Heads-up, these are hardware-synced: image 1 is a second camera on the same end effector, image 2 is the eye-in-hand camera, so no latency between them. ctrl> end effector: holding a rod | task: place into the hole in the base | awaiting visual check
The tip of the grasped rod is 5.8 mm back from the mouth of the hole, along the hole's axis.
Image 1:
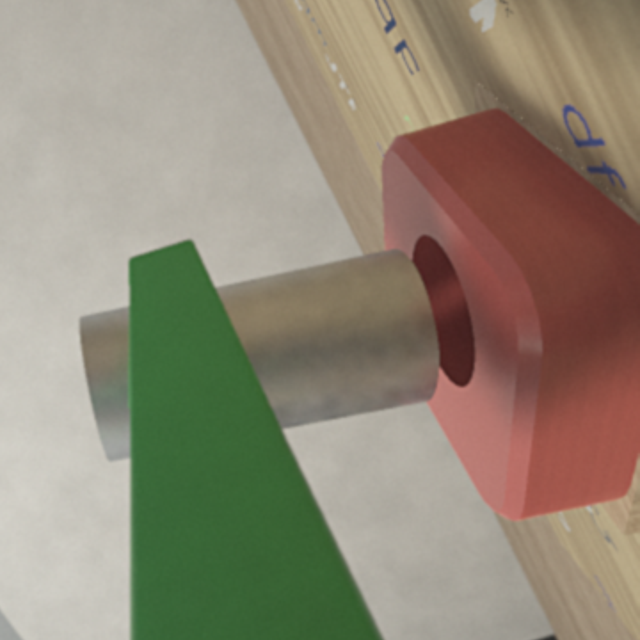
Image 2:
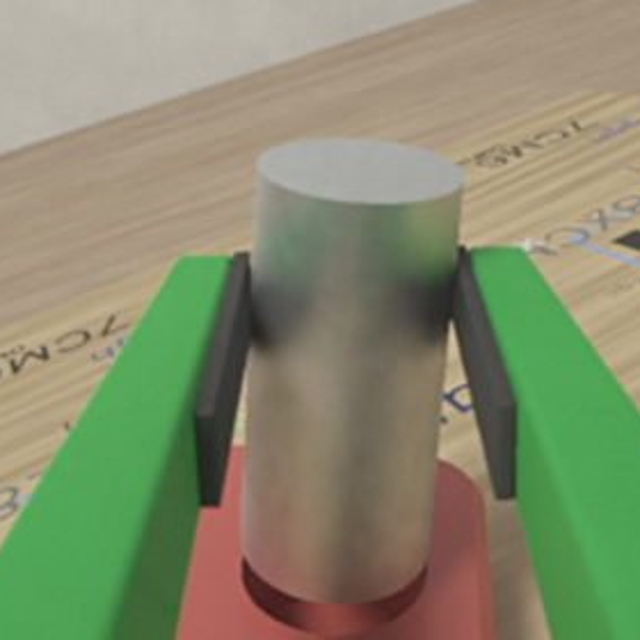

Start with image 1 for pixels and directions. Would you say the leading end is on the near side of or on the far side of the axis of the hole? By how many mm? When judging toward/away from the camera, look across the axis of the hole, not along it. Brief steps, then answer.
Image 1: leading end at [407, 325], hole at [441, 311]
Image 2: leading end at [334, 535], hole at [334, 564]
Let g be the gap along the axis, d the offset away from image 1's camera, and s the offset downward in image 1
s ≈ 0.9 mm
In image 1 it looks 5.2 mm out along the axis: 0.96 g + 0.28 d = 5.2
In image 2 it looks 0.0 mm across the axis (right is positive): -0.59 d - 0.81 s = 0.0
Solving: g = 5.8 mm, d = -1.2 mm
So: 1.2 mm to the near side

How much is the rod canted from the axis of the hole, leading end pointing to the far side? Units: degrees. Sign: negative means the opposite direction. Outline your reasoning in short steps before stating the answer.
If it were straight, the rod would be seen about 76° from end-on
It's seen about 74° from end-on
Its back end leans 76 - 74 = 2° to the near side, so its leading end points to the far side
So: 2

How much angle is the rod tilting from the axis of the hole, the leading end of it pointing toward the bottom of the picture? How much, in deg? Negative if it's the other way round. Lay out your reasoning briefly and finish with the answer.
Leading end at [407, 325]
50 mm back along its center line: [106, 386]
If it were straight, that would be at [110, 399]
The difference has a component of 13.2 px toward the top of the picture
At about 5.84 px/mm, that's 13.2 / 5.84 = 2.3 mm
Its back end leans asin(2.3 / 50) = 3° that way, so its leading end points toward the bottom of the picture
So: 3
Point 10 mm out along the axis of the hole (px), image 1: [378, 327]
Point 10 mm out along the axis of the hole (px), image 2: [334, 500]
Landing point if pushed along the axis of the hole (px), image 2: [334, 572]
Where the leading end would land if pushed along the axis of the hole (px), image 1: [445, 316]

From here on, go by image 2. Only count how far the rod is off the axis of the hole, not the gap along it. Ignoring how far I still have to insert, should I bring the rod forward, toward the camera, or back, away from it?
I should bring it back.

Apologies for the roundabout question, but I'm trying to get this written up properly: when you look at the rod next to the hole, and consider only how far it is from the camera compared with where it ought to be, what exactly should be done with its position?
Move it farther from the camera

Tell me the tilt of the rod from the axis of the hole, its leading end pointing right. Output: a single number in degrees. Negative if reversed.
-3
